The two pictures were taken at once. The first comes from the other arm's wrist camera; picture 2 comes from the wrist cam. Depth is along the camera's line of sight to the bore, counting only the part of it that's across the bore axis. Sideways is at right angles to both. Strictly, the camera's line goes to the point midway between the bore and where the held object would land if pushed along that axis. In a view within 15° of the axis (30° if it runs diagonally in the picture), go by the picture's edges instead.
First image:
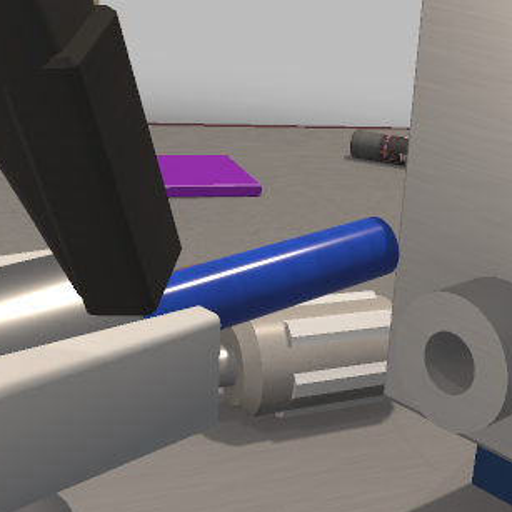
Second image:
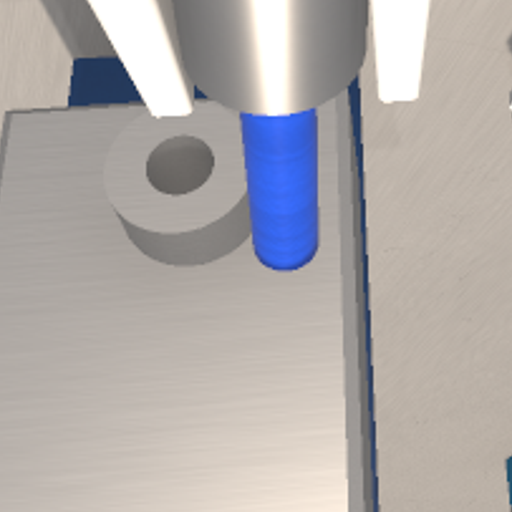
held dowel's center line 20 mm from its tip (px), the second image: (281, 157)
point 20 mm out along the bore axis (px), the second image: (149, 88)

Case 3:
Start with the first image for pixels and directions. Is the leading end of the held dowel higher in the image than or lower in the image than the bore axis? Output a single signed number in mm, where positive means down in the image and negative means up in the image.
-19

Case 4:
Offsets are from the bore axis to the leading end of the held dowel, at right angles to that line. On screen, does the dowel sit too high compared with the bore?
Yes
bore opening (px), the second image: (180, 164)
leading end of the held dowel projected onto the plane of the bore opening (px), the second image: (286, 244)
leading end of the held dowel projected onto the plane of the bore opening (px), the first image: (382, 244)

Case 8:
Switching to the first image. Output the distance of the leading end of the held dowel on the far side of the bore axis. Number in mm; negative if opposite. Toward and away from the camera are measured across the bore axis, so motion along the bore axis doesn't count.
6
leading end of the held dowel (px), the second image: (286, 242)

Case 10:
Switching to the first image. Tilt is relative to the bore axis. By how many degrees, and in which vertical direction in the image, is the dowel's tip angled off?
3° up

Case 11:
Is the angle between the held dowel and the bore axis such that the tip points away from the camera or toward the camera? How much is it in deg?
toward, 7°
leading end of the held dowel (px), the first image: (379, 245)
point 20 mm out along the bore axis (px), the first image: (346, 403)
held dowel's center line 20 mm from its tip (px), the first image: (262, 281)
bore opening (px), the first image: (448, 363)
